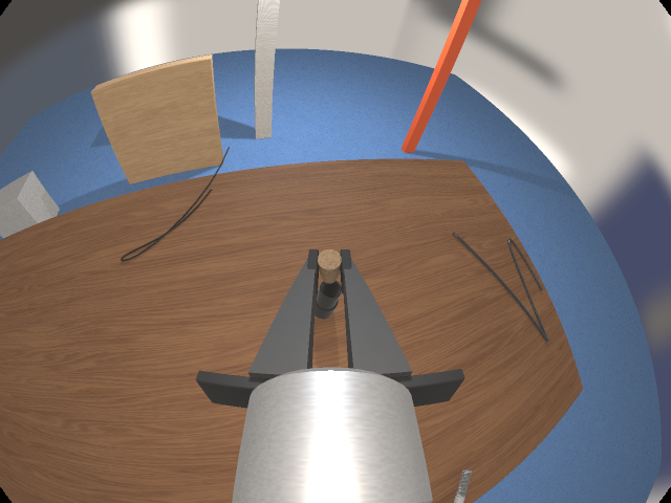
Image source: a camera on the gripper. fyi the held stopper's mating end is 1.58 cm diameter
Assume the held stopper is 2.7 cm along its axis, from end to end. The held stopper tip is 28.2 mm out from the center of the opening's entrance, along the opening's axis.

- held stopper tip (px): (329, 276)
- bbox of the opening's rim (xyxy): [321, 280, 339, 297]
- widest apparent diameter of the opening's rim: 18 px
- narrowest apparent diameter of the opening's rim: 17 px
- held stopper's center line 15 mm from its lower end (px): (329, 267)
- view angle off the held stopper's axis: 27°
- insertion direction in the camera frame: [-0.17, 0.52, 0.84]
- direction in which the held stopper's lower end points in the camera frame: [-0.02, 0.54, 0.84]
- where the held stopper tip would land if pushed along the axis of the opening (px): (324, 290)
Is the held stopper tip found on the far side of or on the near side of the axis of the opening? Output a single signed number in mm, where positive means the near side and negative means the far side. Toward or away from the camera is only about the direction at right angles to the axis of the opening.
+3.4
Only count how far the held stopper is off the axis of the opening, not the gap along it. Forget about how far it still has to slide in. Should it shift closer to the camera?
No
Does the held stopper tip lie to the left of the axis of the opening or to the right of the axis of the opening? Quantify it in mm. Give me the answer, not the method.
4.5 mm left
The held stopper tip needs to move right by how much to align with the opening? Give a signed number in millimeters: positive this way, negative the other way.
+4.5
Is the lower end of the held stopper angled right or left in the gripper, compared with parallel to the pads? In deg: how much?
0°
